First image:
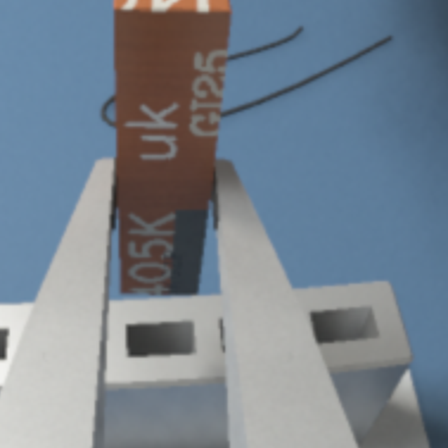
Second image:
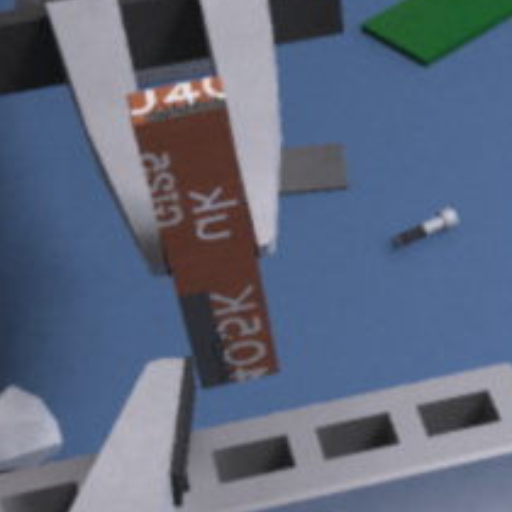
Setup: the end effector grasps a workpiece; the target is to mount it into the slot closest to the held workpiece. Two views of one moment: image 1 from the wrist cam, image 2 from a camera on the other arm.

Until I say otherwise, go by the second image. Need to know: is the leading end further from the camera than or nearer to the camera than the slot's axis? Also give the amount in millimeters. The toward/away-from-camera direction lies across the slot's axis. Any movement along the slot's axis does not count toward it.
further, 1.8 mm
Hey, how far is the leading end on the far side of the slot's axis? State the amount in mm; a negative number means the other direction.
1.8
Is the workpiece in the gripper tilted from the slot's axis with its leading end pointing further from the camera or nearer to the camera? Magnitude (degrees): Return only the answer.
0°
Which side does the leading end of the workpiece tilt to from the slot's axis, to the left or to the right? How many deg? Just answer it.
right, 3°
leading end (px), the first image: x=159, y=278
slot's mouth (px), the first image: x=160, y=338
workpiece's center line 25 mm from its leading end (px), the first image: x=162, y=210
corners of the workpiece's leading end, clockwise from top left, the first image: x=121, y=261, x=196, y=262, x=198, y=296, x=120, y=295
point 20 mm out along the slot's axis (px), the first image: x=158, y=300
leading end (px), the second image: x=237, y=366
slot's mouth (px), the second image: x=253, y=458
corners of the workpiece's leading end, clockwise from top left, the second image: x=196, y=360, x=272, y=343, x=280, y=373, x=202, y=390
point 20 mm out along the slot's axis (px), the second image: x=245, y=406
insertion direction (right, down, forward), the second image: [0.05, 0.68, 0.73]
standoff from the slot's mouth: 32.1 mm
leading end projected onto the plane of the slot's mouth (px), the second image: x=251, y=453
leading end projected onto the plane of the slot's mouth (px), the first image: x=161, y=344
